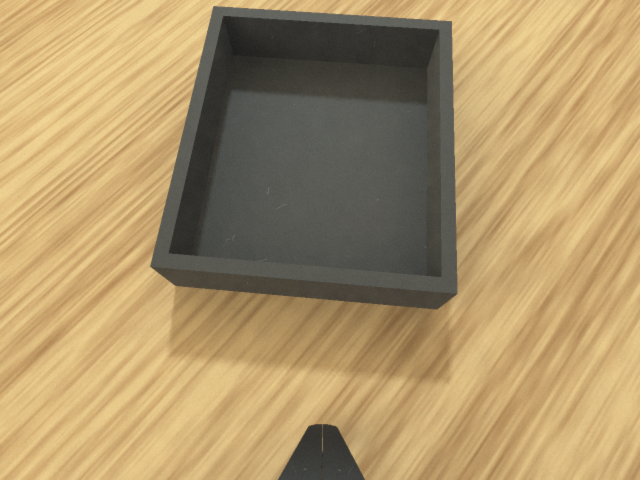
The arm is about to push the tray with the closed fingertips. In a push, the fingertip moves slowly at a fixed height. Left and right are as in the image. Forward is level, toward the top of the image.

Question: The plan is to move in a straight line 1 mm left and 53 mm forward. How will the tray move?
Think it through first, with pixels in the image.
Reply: The push goes from (322, 435) to (317, 243).
In the image, it goes mostly up.
The center of mass is at (318, 154).
The push's line passes through the center of mass.
Pushing up, through the center of mass, slides it with almost no turn.
Answer: It slides along with almost no turn.
